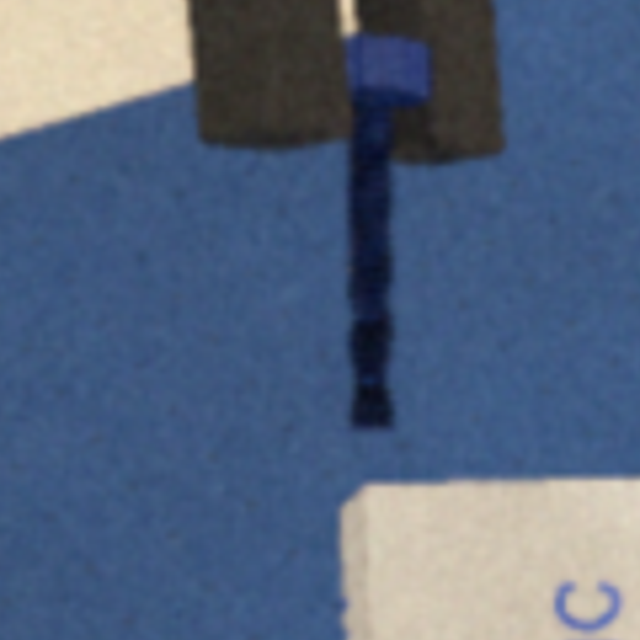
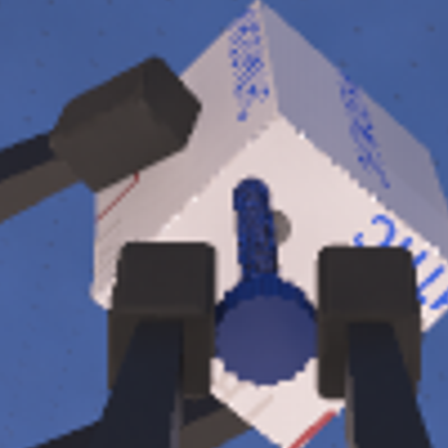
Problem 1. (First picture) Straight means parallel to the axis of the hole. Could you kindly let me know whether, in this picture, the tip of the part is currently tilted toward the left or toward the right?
The tip is tilted toward the left.

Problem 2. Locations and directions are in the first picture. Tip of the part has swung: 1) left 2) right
1

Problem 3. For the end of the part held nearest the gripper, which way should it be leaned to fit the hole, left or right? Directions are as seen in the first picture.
left

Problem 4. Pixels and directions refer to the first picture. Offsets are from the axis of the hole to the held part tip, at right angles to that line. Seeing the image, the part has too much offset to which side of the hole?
The left

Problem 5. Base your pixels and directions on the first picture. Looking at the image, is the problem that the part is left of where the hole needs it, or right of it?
It's left of it.

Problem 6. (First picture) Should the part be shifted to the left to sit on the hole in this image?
No

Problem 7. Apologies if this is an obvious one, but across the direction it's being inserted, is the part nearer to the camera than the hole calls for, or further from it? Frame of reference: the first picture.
further

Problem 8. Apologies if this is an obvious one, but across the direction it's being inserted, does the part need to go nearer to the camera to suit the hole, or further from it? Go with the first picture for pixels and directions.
nearer

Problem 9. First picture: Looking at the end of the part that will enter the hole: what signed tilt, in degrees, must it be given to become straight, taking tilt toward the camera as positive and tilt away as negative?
2°
